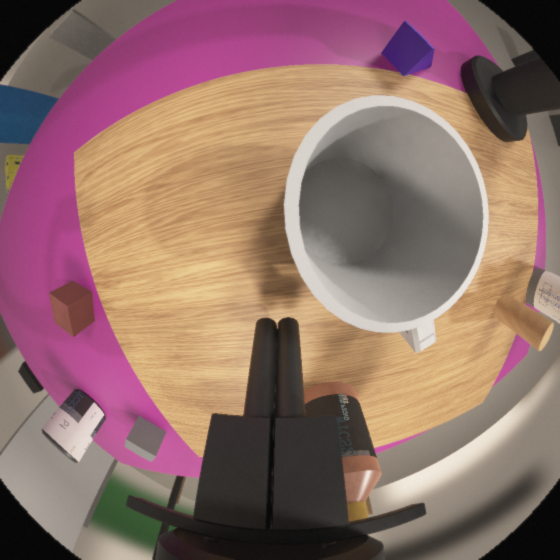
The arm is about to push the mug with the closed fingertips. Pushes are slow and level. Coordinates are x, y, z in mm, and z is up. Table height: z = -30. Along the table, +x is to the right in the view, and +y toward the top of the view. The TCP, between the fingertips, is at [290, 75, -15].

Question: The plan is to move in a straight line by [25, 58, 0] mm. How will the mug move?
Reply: It slides, and turns clockwise by about 15° (seen from above).

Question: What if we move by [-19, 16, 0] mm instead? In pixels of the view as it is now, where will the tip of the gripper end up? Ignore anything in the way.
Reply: [245, 303]
